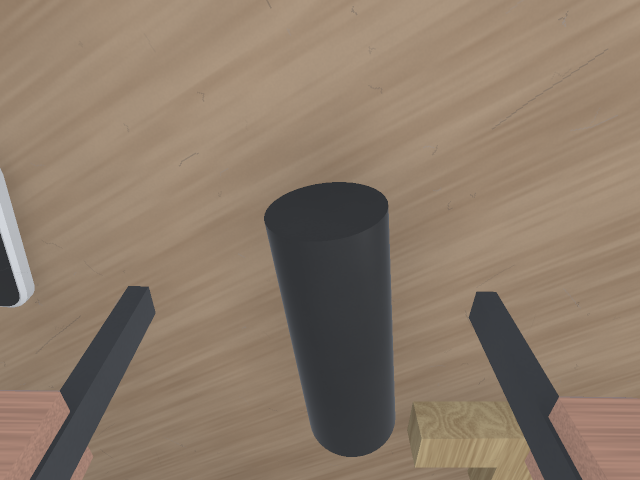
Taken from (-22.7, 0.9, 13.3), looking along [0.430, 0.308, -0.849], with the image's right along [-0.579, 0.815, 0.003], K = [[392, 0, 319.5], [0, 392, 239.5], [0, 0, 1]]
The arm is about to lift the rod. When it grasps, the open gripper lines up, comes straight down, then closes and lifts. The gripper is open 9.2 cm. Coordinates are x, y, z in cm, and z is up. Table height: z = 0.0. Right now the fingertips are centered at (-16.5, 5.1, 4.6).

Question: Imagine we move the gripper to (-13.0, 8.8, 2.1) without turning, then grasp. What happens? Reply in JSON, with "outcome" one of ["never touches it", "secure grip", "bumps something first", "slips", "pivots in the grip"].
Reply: {"outcome": "secure grip"}

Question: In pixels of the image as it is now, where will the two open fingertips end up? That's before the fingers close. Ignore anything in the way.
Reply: (226, 349) and (449, 352)

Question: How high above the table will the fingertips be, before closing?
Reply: 2.1 cm
